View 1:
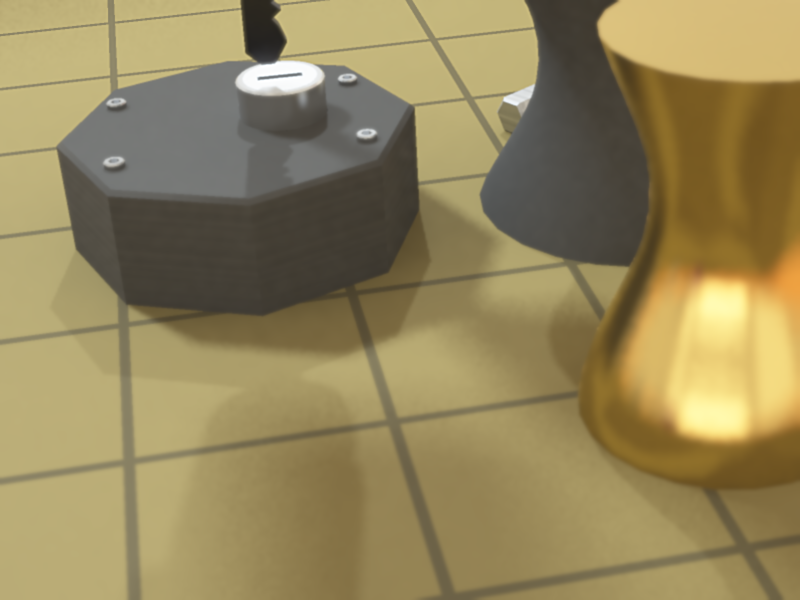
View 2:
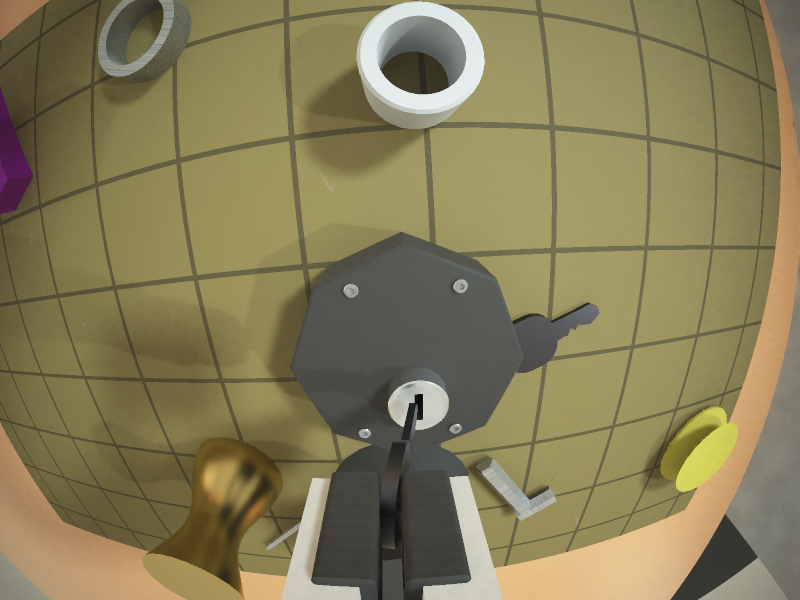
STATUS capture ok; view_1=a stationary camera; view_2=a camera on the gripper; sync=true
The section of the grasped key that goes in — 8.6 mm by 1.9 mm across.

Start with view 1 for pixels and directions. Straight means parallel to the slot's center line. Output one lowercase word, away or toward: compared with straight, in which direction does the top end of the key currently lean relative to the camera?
toward

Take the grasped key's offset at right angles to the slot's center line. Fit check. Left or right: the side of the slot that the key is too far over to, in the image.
Left

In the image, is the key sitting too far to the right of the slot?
No

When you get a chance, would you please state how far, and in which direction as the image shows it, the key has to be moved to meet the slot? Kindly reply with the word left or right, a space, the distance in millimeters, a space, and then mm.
right 2.0 mm

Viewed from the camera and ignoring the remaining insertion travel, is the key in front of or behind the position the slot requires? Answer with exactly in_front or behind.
in_front

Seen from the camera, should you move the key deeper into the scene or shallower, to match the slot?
Deeper
